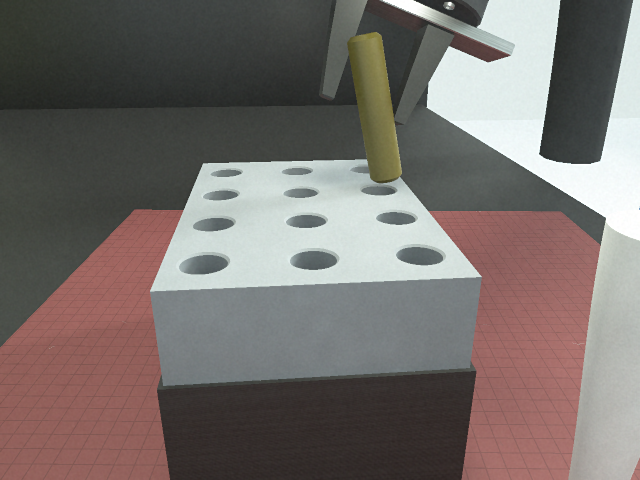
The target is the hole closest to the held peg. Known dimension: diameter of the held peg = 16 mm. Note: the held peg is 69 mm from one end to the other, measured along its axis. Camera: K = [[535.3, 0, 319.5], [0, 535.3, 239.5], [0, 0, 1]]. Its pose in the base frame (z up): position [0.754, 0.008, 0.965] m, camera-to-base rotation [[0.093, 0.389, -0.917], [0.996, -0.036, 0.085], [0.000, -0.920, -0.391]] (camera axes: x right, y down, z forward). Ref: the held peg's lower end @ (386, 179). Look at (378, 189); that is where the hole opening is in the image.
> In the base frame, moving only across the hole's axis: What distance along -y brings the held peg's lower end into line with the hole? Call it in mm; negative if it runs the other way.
5.2
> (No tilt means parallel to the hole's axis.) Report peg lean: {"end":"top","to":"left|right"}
{"end":"top","to":"left"}
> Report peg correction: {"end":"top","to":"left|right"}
{"end":"top","to":"right"}
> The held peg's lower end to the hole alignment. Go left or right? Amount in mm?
3.8 mm left
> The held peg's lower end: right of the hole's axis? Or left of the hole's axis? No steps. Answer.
Right
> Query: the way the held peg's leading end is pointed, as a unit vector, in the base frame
[0.04, 0.20, -0.98]
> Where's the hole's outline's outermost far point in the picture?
(378, 184)
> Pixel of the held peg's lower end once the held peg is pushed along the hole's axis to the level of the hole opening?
(386, 185)
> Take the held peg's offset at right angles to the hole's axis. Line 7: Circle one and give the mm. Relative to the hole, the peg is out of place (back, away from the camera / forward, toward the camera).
Back, away from the camera, 7.0 mm
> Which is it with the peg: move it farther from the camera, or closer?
Move it closer to the camera, 7.0 mm.
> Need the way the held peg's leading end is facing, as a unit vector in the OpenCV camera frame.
[0.20, 0.91, 0.36]
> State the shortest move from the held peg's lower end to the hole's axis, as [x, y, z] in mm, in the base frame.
[6.0, -5.2, 0.0]
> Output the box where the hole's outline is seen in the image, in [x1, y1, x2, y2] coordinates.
[361, 184, 395, 194]
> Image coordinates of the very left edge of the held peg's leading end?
(374, 181)
